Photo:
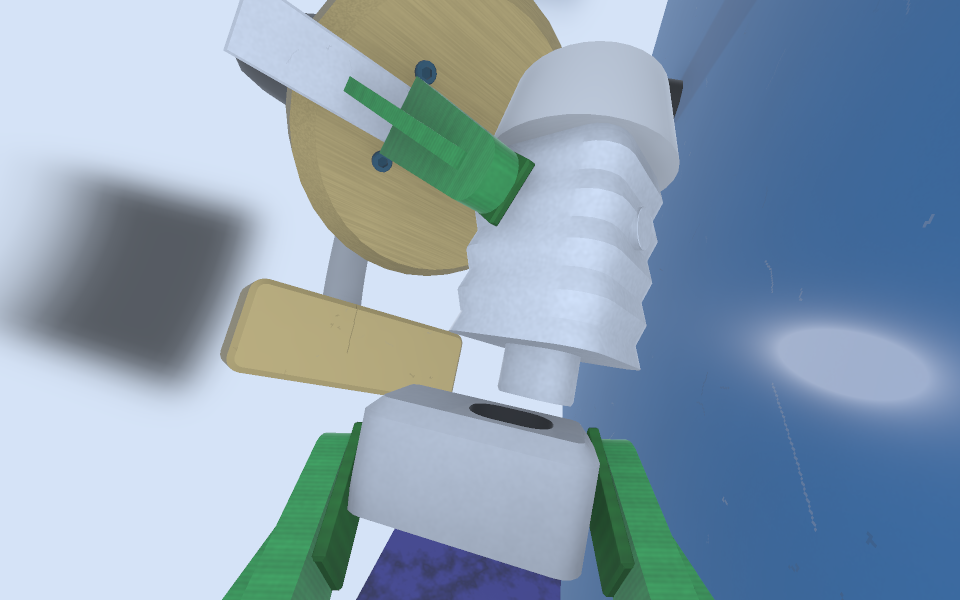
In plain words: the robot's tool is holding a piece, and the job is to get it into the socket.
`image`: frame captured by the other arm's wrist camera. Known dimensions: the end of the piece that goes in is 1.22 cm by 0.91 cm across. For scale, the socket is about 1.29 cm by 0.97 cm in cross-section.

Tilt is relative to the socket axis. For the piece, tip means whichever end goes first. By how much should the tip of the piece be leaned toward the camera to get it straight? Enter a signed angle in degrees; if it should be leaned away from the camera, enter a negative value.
-7°
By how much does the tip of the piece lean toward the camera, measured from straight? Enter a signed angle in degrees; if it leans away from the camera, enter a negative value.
7°
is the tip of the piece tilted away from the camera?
no
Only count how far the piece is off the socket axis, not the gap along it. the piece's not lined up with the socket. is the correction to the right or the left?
to the left
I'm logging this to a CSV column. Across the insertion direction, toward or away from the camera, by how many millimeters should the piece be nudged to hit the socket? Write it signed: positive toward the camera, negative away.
3.7
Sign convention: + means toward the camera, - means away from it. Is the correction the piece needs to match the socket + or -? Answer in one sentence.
The correction is +.
